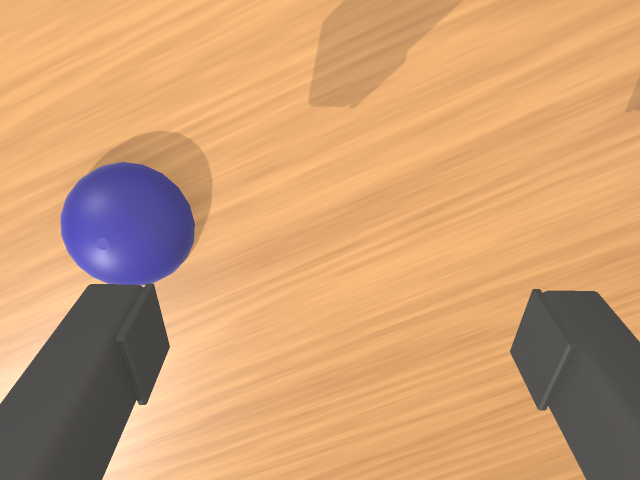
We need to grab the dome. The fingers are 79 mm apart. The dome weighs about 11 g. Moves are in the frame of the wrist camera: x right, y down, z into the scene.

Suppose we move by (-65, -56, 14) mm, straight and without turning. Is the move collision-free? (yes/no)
yes

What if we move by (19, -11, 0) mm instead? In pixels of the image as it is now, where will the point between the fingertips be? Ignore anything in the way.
(427, 269)
